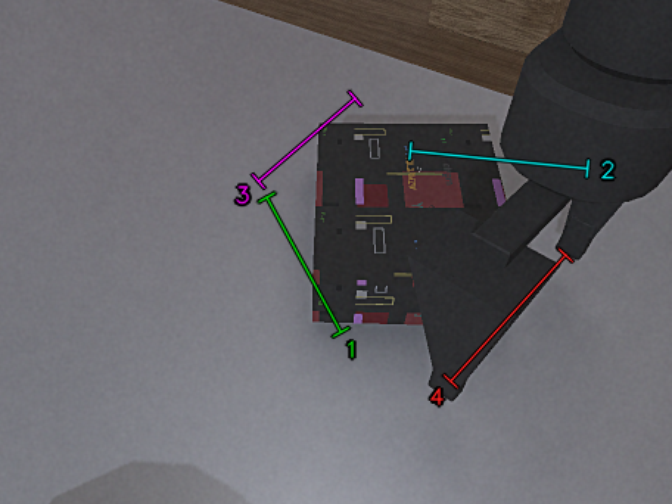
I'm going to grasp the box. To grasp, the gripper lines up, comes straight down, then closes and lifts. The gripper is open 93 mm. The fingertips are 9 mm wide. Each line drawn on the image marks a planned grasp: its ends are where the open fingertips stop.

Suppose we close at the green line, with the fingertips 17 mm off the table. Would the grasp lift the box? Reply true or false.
false
